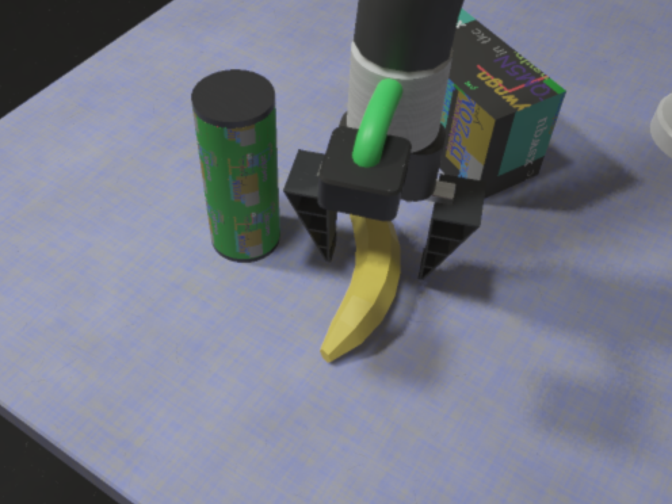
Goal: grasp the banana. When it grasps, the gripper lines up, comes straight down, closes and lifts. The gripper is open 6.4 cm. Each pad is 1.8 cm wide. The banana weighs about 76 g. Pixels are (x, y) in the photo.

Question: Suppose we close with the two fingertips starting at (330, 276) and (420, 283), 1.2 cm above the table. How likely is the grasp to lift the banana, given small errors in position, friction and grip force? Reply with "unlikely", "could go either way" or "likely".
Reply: could go either way
